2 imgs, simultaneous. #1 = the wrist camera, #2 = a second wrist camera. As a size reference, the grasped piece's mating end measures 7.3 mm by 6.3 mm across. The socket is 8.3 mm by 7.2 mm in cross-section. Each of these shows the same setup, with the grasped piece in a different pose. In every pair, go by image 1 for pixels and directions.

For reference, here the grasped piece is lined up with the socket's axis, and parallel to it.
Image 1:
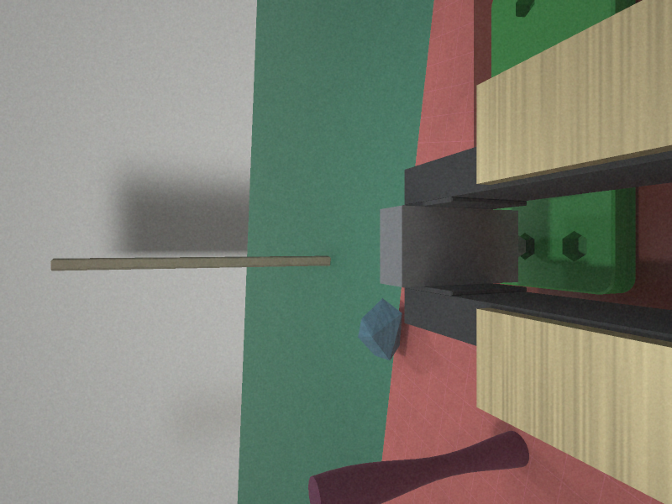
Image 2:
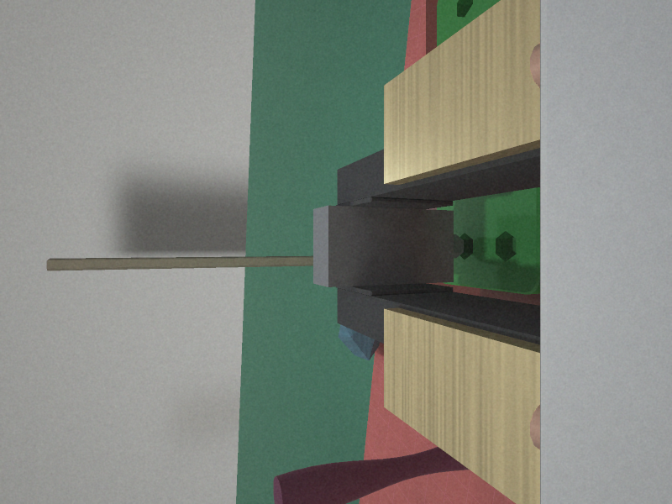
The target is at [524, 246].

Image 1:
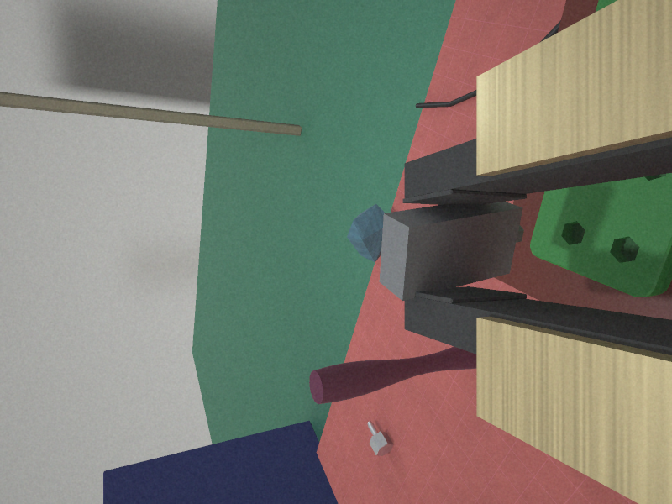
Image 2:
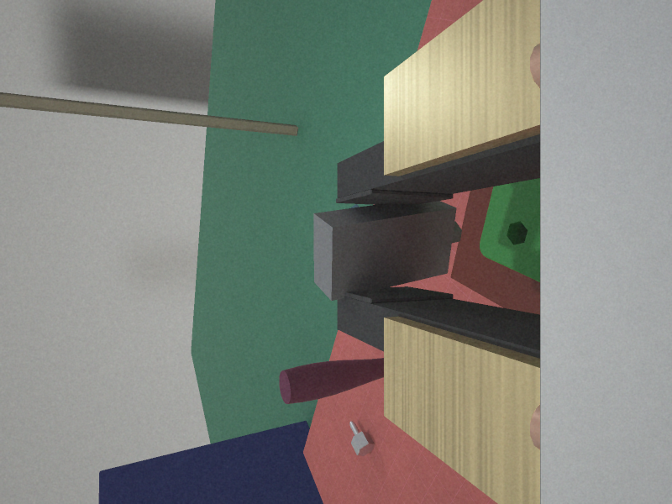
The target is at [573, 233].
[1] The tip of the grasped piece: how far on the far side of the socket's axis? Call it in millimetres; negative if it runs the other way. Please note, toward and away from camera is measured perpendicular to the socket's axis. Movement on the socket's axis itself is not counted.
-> 1.9
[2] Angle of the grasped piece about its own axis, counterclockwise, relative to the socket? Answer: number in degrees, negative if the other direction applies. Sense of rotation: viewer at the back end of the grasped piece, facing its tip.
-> -2
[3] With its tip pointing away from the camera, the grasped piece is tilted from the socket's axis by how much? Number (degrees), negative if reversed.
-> -3

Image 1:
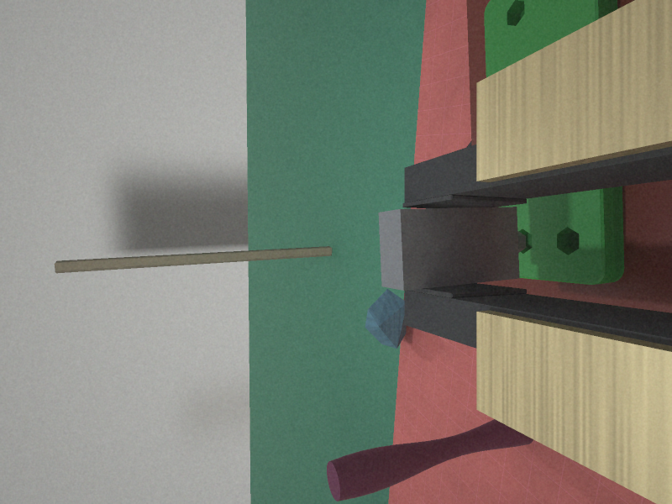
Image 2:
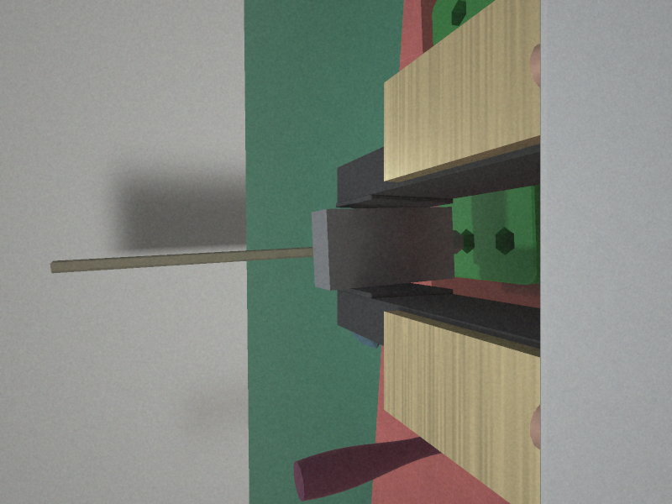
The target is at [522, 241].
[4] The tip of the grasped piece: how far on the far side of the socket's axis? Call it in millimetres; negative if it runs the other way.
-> -7.7
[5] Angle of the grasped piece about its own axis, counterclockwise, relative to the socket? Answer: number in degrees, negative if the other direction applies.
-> 0
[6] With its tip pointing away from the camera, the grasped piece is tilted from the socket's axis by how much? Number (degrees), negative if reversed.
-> 0

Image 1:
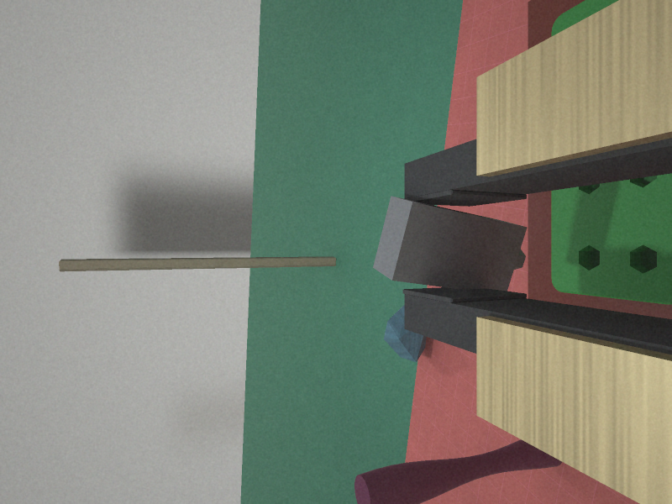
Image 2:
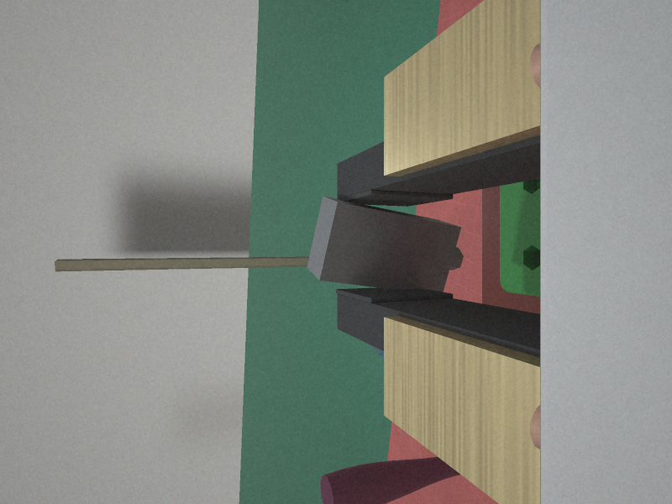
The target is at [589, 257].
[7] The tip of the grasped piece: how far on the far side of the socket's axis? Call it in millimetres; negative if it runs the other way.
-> 2.2
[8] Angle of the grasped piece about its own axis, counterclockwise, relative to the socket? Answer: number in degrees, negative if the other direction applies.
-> -14
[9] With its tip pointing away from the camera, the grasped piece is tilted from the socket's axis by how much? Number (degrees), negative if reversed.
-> 1

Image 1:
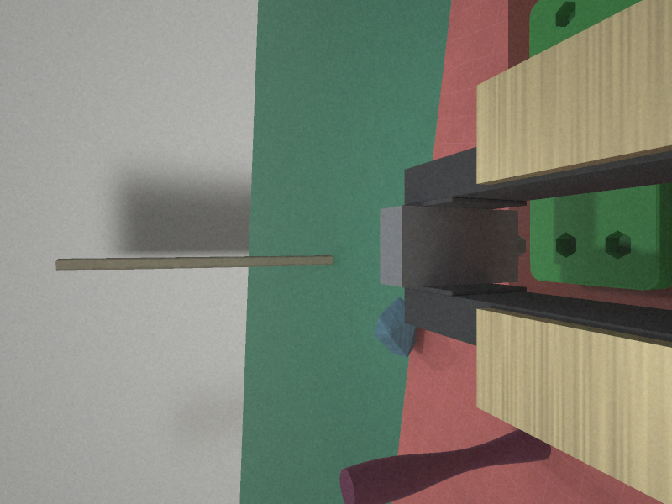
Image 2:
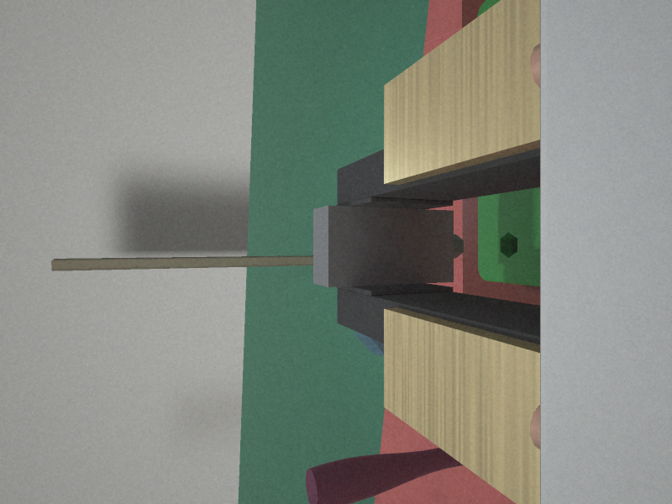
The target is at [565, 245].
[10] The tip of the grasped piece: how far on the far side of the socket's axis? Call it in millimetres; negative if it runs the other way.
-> 0.0
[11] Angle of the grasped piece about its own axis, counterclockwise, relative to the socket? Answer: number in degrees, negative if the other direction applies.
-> 0
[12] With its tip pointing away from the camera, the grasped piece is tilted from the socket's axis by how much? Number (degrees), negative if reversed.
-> 0
